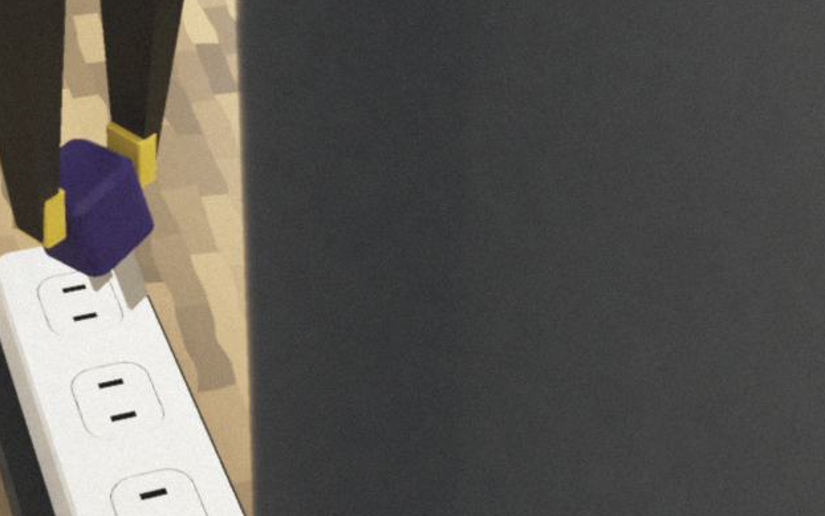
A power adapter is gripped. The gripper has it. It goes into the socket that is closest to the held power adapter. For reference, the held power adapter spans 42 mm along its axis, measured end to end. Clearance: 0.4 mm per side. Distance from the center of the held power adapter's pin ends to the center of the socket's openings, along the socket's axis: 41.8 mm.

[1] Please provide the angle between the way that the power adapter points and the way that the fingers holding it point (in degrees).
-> 15
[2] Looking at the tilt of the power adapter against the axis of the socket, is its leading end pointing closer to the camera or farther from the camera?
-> Farther
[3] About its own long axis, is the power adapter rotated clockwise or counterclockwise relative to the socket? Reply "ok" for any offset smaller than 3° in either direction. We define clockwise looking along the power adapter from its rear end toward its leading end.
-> Counterclockwise
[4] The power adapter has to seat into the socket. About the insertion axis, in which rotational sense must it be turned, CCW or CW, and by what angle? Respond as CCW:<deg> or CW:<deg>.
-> CW:30
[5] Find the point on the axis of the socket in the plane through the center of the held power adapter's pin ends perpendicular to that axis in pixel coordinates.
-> (115, 285)
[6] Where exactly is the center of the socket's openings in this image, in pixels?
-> (117, 399)
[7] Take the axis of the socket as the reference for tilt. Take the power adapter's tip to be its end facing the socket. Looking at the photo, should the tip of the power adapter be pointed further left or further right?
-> It should be pointed further left.
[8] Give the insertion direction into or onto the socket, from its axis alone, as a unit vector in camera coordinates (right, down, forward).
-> [-0.03, 0.79, 0.61]
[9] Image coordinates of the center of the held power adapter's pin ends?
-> (121, 293)
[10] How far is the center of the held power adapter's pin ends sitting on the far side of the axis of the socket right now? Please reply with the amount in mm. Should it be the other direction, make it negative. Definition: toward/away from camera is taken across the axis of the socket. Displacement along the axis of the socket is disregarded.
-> -2.9
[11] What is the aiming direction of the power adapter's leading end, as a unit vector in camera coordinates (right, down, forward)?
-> [0.23, 0.73, 0.64]
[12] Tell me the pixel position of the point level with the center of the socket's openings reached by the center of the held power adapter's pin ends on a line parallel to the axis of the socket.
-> (122, 407)
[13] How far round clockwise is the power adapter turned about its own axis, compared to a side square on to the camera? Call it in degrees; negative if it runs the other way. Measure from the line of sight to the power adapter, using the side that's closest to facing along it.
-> -31
